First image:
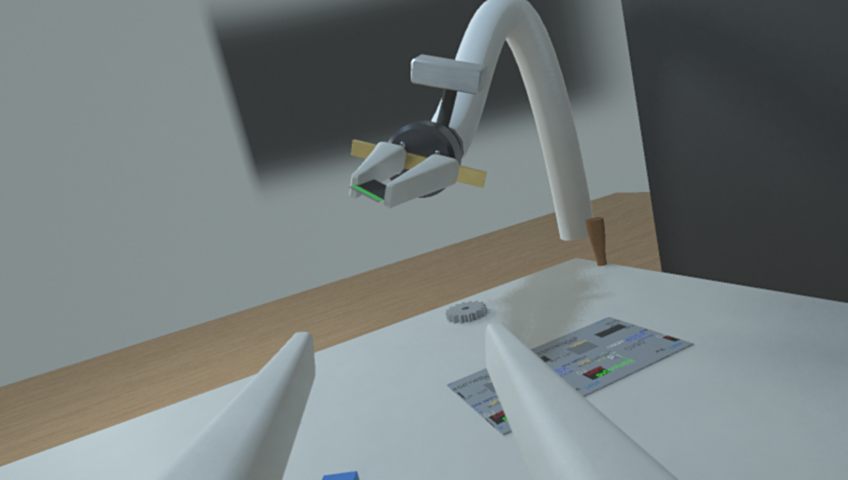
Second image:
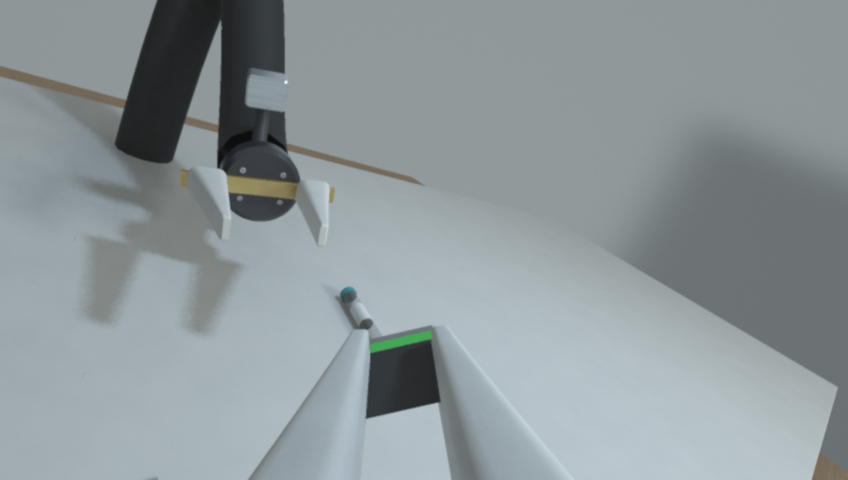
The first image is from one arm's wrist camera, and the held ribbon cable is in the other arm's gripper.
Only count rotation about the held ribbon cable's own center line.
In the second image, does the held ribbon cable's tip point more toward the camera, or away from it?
away
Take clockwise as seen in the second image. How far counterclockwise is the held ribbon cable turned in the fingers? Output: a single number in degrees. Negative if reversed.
12
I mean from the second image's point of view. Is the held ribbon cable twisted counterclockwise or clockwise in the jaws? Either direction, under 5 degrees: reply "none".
counterclockwise
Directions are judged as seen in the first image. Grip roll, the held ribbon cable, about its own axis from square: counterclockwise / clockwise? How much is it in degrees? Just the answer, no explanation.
12 degrees clockwise
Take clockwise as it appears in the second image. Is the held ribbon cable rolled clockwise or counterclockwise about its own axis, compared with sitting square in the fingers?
counterclockwise
